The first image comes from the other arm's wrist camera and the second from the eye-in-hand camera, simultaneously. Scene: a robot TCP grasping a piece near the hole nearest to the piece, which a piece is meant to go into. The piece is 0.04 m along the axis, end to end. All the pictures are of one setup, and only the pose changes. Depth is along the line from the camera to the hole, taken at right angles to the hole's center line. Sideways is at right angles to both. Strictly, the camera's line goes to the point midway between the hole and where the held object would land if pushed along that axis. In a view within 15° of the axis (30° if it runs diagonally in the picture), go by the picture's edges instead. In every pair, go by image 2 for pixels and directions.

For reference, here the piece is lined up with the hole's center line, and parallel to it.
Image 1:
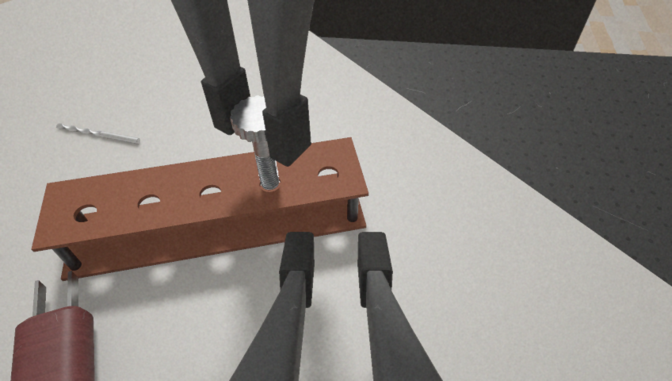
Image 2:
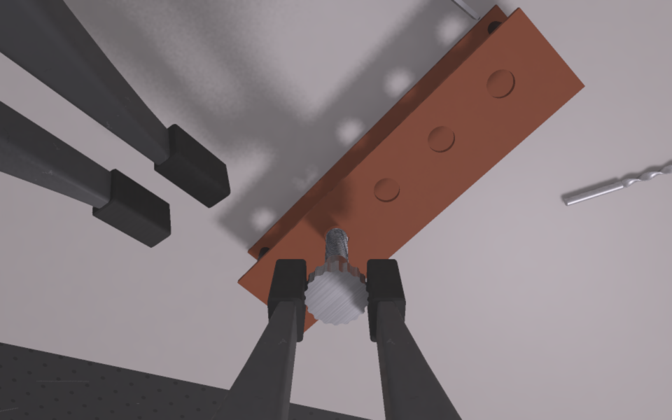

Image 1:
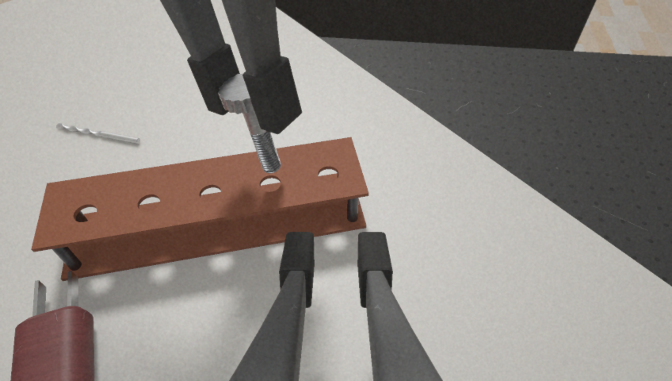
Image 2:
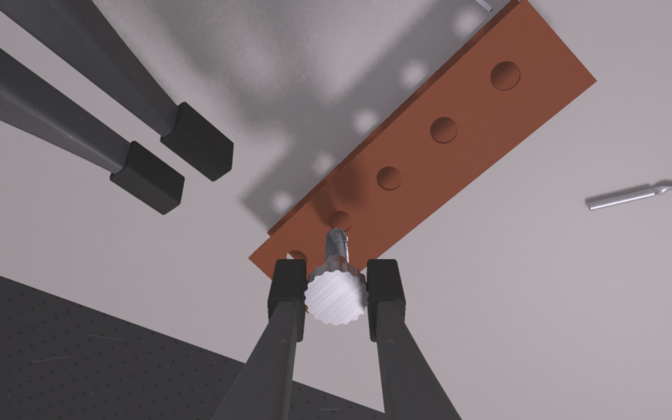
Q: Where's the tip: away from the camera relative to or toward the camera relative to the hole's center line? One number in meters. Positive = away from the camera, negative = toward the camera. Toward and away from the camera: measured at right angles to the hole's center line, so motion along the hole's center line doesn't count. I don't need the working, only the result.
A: 0.0026
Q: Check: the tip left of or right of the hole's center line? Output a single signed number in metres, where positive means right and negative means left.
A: 0.0011
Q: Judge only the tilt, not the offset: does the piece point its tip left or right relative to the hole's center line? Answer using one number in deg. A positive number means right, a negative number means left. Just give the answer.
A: -10
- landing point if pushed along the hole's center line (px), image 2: (340, 228)
